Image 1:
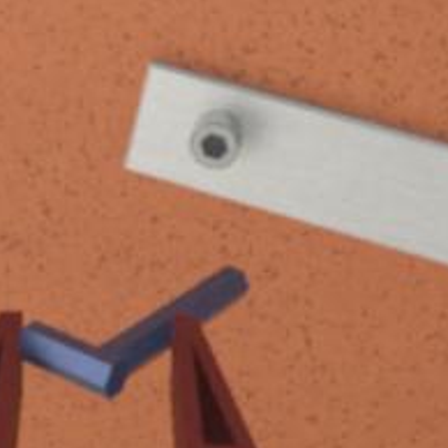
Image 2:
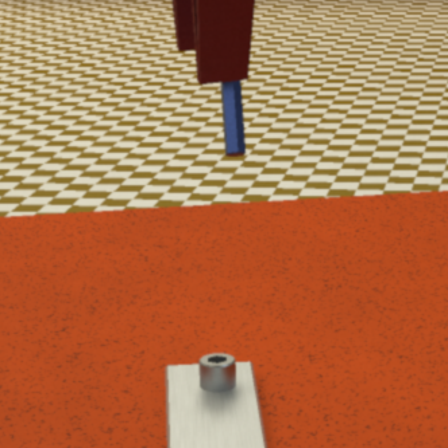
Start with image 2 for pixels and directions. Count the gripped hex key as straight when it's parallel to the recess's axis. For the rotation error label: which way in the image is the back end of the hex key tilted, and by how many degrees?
Left, 2°

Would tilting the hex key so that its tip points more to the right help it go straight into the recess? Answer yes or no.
no

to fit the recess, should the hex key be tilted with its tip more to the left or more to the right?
left

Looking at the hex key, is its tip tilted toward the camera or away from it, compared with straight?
toward

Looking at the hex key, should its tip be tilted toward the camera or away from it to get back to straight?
away

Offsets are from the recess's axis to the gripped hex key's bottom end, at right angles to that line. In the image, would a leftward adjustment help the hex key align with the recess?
Yes

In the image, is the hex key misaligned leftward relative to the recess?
No

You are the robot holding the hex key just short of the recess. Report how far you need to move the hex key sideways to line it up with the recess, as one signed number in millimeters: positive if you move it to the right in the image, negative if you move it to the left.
-6.7 mm

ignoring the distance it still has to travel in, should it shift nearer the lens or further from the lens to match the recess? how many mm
further from the lens, 8.6 mm

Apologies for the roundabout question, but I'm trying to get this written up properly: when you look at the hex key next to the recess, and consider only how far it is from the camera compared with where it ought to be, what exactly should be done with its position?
Move it farther from the camera

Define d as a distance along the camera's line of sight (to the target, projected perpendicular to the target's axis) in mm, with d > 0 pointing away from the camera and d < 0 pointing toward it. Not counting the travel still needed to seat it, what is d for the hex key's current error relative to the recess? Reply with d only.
-8.6
